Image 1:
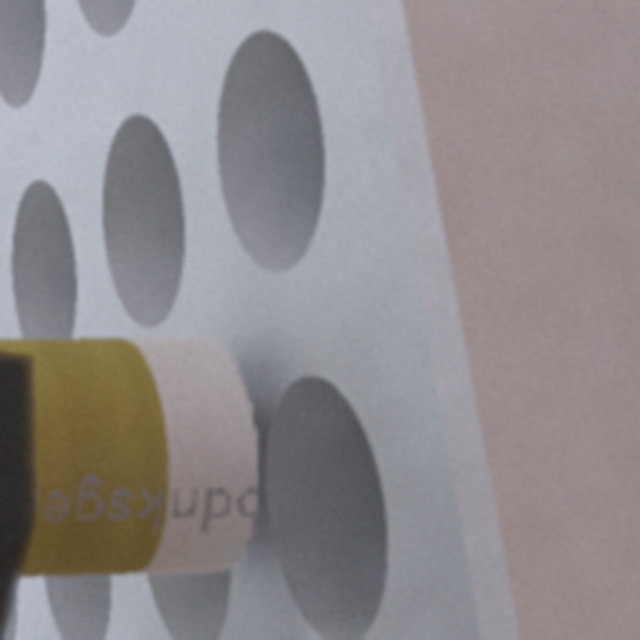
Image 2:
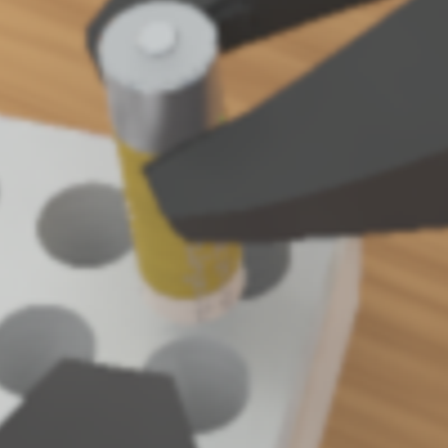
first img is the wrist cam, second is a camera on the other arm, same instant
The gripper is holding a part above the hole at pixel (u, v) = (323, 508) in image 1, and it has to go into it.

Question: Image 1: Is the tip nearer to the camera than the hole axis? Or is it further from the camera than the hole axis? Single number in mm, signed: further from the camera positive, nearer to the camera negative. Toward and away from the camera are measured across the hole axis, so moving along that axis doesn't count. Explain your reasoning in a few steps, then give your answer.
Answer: Image 1: tip at [216, 452], hole at [323, 508]
Image 2: tip at [192, 282], hole at [237, 255]
Let g be the gap along the axis, d the offset away from image 1's camera, and s the offset downward in image 1
s ≈ -3.6 mm
In image 1 it looks 6.3 mm out along the axis: 0.89 g + 0.45 d + 0.01 s = 6.3
In image 2 it looks -3.5 mm out along the axis: 0.58 g - 0.76 d - 0.29 s = -3.5
Solving: g = 3.0 mm, d = 8.2 mm
Answer: +8.2

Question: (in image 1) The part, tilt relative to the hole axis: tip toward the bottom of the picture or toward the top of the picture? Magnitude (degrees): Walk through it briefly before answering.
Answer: Tip at [216, 452]
10 mm back along its center line: [69, 455]
If it were straight, that would be at [70, 461]
The difference has a component of 6.0 px toward the top of the picture
At about 16.66 px/mm, that's 6.0 / 16.66 = 0.4 mm
Its rear end leans asin(0.4 / 10) = 2° that way, so its tip points toward the bottom of the picture
Answer: 2° down
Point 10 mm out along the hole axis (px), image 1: [170, 517]
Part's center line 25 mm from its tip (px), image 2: [176, 171]
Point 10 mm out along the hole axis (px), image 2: [235, 212]
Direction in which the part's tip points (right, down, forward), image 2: [0.07, 0.66, 0.75]
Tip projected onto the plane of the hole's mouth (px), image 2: [193, 294]
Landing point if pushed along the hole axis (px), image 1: [257, 450]
